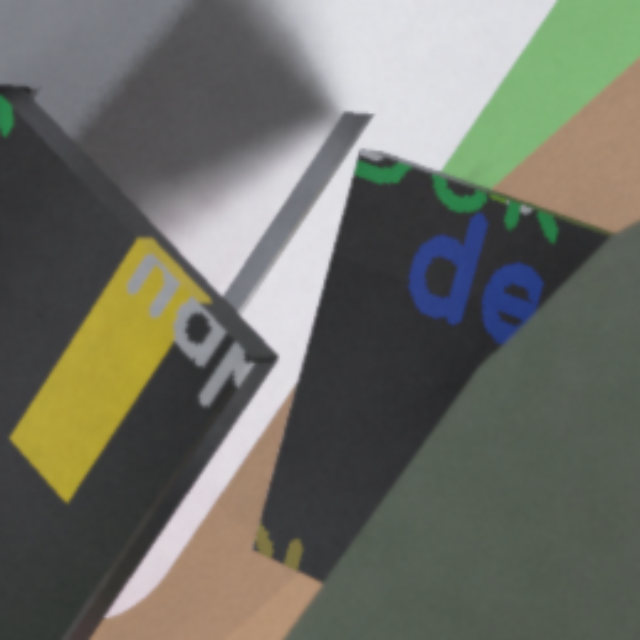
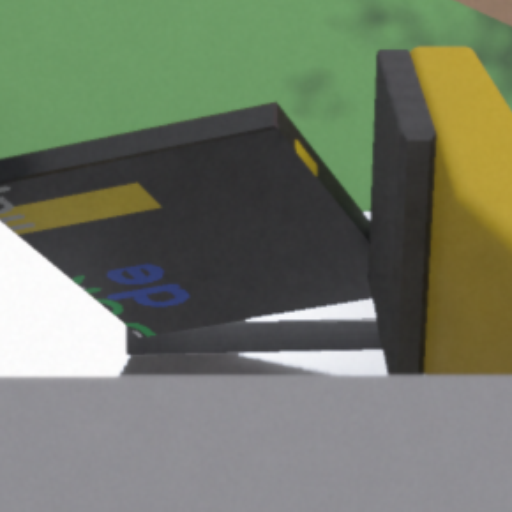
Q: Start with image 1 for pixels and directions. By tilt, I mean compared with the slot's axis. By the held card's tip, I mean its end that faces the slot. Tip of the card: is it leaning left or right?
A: Left.

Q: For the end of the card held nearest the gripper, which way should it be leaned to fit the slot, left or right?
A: left

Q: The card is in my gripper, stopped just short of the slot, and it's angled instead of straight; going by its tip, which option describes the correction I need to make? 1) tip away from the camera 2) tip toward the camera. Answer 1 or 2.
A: 2

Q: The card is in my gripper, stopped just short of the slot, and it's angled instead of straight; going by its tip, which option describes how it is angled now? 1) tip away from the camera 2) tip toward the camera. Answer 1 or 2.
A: 1
